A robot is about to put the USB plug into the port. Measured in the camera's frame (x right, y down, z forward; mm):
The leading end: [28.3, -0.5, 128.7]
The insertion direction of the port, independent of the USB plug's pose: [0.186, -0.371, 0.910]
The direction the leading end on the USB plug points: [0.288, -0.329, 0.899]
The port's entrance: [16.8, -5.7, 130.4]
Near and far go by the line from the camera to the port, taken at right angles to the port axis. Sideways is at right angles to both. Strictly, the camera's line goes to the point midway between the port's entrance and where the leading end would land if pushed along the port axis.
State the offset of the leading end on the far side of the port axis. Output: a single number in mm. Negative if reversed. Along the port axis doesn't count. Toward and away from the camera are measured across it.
4.2
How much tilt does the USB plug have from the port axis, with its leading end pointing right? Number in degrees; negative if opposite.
6
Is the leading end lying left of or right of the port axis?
Right
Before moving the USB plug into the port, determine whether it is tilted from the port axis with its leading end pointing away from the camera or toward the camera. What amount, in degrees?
Away, 2 degrees
